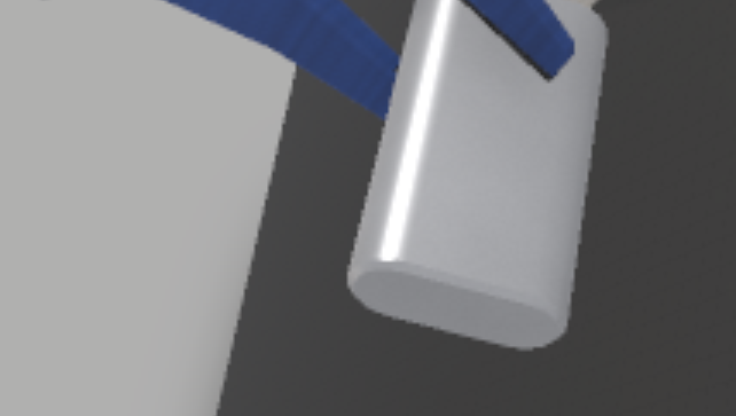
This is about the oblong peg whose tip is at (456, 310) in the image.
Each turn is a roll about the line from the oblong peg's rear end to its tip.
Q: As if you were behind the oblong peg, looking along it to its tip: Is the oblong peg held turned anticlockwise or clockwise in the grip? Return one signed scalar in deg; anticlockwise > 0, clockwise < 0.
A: -17
